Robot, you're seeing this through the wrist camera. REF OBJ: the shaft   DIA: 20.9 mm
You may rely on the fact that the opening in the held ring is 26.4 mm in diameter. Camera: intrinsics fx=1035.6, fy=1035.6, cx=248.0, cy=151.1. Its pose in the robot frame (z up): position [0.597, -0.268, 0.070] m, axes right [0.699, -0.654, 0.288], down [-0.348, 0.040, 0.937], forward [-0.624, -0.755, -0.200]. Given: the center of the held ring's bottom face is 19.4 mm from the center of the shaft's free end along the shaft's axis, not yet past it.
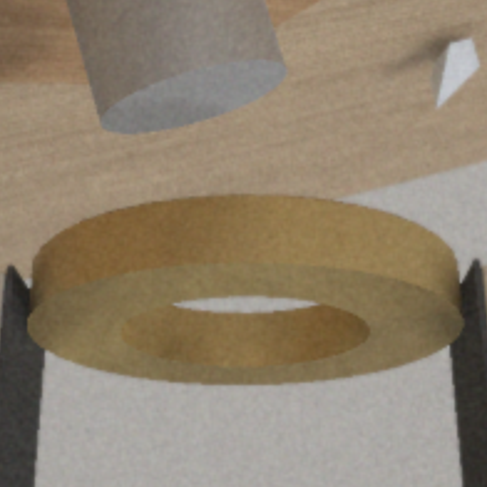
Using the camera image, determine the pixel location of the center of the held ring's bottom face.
x=245, y=276

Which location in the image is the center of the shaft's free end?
x=194, y=99

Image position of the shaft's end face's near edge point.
x=186, y=72

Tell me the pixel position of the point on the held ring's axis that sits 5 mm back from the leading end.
x=245, y=321

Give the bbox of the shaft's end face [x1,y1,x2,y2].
[100, 60, 287, 133]

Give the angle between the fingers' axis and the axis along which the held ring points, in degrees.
0 degrees

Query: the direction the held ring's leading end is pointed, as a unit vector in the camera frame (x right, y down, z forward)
[-0.01, -0.90, 0.44]

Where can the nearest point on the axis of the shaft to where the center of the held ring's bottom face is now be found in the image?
x=246, y=271

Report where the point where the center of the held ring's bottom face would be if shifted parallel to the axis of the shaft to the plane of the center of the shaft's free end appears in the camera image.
x=195, y=111

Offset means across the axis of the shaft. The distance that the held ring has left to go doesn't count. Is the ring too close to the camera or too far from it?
Too far

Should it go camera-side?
Yes.

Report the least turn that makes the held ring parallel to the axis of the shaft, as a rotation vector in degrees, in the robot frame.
[21, 2, 0]

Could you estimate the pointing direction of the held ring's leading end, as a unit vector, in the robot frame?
[0.04, -0.36, -0.93]

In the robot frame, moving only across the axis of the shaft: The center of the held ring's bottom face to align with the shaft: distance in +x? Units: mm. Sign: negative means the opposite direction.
3.7

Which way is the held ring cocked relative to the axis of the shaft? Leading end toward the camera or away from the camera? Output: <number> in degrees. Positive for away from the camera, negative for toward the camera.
15

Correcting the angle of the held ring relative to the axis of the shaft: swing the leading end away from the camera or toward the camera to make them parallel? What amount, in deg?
toward, 15 degrees

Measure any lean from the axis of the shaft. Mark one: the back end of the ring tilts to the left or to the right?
left

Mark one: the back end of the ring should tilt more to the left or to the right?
right
